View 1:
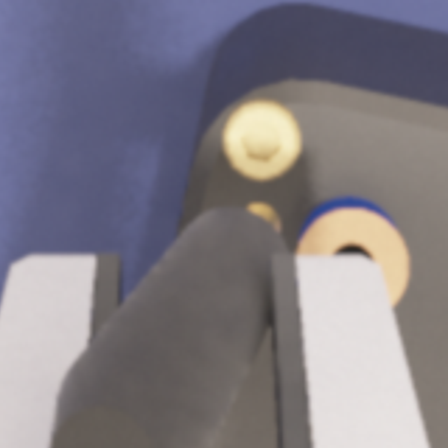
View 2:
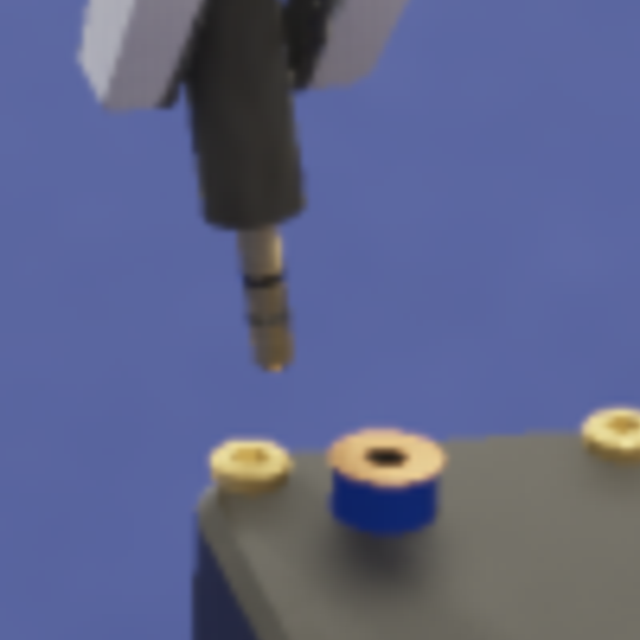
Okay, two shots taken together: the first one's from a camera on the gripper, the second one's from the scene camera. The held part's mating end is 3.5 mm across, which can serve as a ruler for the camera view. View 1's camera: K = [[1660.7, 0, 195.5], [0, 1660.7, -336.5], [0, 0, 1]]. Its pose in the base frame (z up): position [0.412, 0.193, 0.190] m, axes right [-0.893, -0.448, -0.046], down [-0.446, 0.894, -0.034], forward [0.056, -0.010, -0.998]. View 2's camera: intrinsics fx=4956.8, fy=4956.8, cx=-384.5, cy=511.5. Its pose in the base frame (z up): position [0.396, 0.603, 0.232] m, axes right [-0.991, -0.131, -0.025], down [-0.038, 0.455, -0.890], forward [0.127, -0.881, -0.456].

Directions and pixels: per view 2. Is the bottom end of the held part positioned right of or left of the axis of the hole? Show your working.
Tip at [275, 364], hole at [386, 457]
Gap along the axis ≈ 7.5 mm
Pushed straight in, it lands at [272, 445]
Its miss has a component of 114.4 px left
Scale that way ≈ 12.18 px/mm
Offset = 114.4 / 12.18 = 9.4 mm
Final answer: Left

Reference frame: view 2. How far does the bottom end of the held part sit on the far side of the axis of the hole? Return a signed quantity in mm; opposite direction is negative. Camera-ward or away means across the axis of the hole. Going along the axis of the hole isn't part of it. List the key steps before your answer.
View 2: tip at [275, 364], hole at [386, 457]
View 1: tip at [259, 225], hole at [352, 265]
Let g be the gap along the axis, d the offset away from view 2's camera, and s the offset to the right in view 2
s ≈ -9.4 mm
In view 2 it looks 7.2 mm out along the axis: 0.9 g + 0.44 d + 0.01 s = 7.2
In view 1 it looks -3.9 mm out along the axis: 0.31 g - 0.77 d + 0.56 s = -3.9
Solving: g = 7.5 mm, d = 1.2 mm
Final answer: 1.2

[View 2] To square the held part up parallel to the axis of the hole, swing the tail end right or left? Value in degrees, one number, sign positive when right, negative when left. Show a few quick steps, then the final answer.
Tip at [275, 364]
30 mm back along its center line: [229, 25]
If it were straight, that would be at [288, 24]
The difference has a component of 59.1 px left
At about 12.62 px/mm, that's 59.1 / 12.62 = 4.7 mm
Its tail end leans asin(4.7 / 30) = 9° that way, so its tip points right
Final answer: 9

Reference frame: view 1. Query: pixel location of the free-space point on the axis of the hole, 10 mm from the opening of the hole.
[358, 307]

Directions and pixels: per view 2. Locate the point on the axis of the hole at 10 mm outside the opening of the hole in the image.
[391, 348]

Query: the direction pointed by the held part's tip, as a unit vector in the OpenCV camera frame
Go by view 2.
[0.18, 0.89, 0.42]

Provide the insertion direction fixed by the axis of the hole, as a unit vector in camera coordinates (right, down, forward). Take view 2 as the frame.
[0.02, 0.89, 0.46]

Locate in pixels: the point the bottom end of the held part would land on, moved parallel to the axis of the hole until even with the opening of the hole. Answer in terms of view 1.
[260, 198]

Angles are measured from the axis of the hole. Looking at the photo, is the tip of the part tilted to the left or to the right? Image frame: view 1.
To the right.

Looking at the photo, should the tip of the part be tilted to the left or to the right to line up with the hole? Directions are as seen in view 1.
To the left.

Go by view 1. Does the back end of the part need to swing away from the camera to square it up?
Yes

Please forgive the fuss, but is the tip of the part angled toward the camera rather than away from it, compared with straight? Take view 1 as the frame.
No
